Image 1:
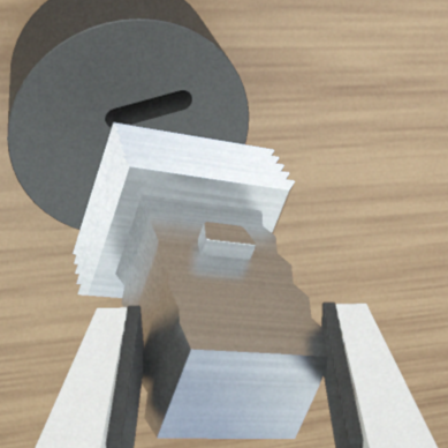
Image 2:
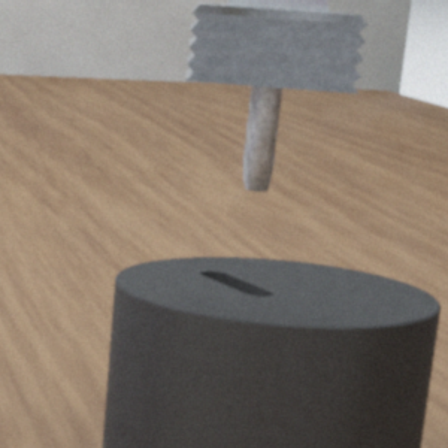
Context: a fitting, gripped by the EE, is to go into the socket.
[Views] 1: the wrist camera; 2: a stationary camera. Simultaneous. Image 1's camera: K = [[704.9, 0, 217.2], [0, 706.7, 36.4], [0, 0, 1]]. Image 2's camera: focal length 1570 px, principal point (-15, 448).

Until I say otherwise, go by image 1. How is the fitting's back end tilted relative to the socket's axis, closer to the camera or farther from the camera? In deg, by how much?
1° farther
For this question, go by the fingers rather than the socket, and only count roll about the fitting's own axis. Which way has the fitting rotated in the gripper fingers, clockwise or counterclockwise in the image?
Clockwise
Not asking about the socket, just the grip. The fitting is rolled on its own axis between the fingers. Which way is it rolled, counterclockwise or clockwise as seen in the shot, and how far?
Clockwise, 20°
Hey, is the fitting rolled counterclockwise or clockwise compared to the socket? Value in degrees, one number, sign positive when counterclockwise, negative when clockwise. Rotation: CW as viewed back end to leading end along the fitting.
-29
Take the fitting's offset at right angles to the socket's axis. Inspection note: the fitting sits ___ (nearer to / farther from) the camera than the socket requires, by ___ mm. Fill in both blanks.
Farther from, 1.2 mm
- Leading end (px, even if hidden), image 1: (157, 152)
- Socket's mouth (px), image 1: (149, 109)
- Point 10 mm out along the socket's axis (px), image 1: (155, 125)
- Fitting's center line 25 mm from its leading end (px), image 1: (177, 209)
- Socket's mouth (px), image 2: (235, 283)
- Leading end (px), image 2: (255, 185)
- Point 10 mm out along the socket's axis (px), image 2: (240, 238)
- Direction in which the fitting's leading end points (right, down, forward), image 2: [-0.07, 0.96, 0.29]
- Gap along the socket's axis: 21.8 mm
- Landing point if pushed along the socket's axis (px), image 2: (245, 284)
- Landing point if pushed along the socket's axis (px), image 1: (144, 114)
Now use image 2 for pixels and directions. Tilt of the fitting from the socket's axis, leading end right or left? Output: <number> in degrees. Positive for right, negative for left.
-1
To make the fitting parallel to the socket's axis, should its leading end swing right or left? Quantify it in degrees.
1° right
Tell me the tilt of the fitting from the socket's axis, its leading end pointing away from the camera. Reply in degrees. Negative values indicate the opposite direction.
-1
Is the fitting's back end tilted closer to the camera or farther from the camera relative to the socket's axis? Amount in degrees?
1° farther
